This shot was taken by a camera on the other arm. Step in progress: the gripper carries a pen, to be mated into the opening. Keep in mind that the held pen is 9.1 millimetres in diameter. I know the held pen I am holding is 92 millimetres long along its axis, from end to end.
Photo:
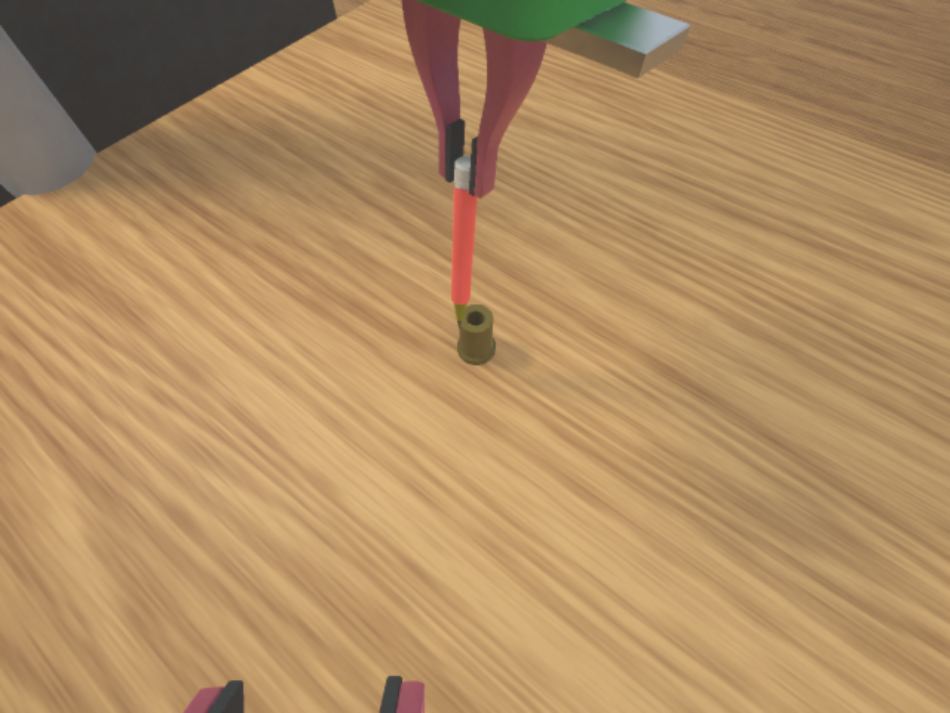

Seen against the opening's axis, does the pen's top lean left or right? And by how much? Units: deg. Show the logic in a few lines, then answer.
Lower end at [459, 325]
50 mm back along its center line: [462, 251]
If it were straight, that would be at [454, 258]
The difference has a component of 9.0 px right
At about 2.34 px/mm, that's 9.0 / 2.34 = 3.8 mm
Its top leans asin(3.8 / 50) = 4° that way, so its lower end points left
Final answer: Right, 4°
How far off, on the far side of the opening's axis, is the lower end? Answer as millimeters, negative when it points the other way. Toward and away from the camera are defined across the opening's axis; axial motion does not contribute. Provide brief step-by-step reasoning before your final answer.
Lower end at [459, 325], opening at [475, 317]
Gap along the axis ≈ 9.1 mm
Pushed straight in, it lands at [459, 335]
Its miss has a component of 17.1 px to the near side
Scale that way ≈ 1.54 px/mm
Offset = 17.1 / 1.54 = 11.1 mm
Final answer: -11.1
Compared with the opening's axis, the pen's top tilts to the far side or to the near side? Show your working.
Lower end at [459, 325]
50 mm back along its center line: [462, 251]
If it were straight, that would be at [454, 258]
The difference has a component of 7.8 px to the far side
At about 1.75 px/mm, that's 7.8 / 1.75 = 4.5 mm
Its top leans asin(4.5 / 50) = 5° that way, so its lower end points to the near side
Final answer: Far side
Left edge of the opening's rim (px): [467, 318]
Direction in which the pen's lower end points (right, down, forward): [-0.06, 0.59, 0.80]
